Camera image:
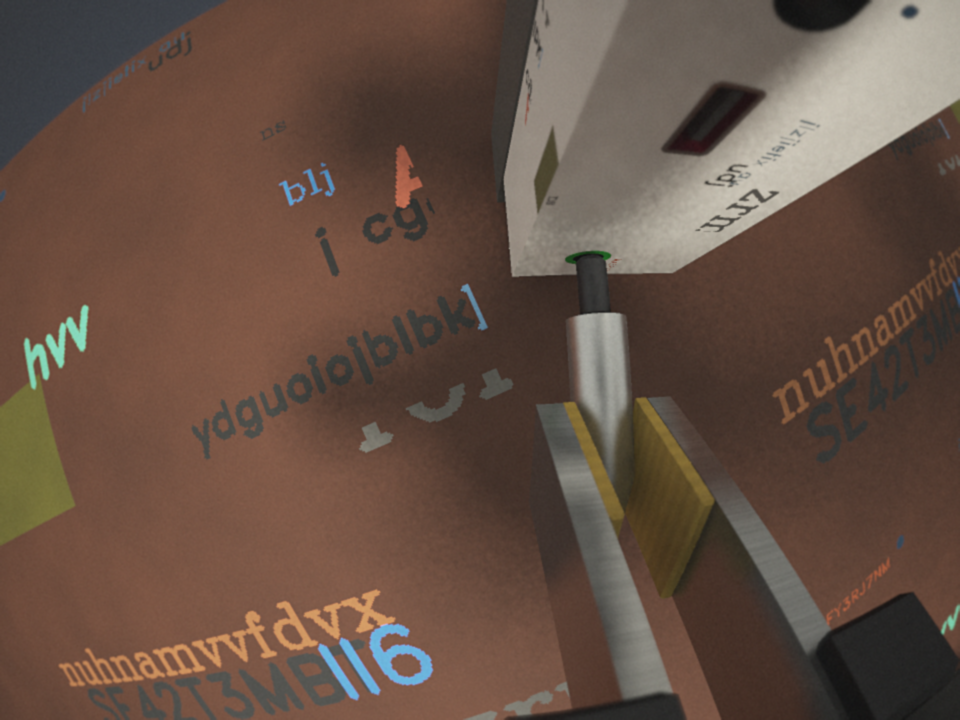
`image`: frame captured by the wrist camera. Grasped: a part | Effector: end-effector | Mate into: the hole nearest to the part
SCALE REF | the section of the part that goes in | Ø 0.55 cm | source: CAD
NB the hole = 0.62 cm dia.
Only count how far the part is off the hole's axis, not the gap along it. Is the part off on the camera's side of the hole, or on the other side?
the camera's side

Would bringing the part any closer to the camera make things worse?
Yes

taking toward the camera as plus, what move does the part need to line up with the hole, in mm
-6 mm
